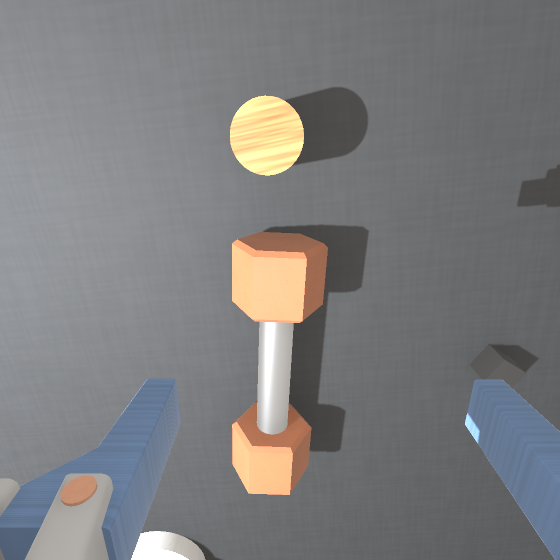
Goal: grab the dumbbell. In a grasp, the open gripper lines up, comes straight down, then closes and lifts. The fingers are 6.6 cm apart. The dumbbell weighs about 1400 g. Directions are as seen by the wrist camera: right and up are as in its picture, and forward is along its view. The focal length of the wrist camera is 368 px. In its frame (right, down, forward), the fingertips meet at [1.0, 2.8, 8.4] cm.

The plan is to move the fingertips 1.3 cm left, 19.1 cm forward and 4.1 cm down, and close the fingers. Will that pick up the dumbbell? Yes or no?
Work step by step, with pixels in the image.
Open fingertips: [231, 371] and [319, 372]
Their height above the table: 2.5 cm
Way in: clear.
The fingers overlap it by 1.4 cm from their tips.
Width at the pads: 2.4 cm
Once gripped, the pads press on it head-on.
Weight: about 1400 g
Center of mass: [274, 368], 0.5 cm horizontally from the middle of where it's gripped
The pads can hold that.
Answer: Yes

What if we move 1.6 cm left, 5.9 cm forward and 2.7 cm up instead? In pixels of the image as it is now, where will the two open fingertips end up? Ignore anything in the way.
[179, 282] and [349, 282]

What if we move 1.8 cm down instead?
[178, 479] and [469, 480]
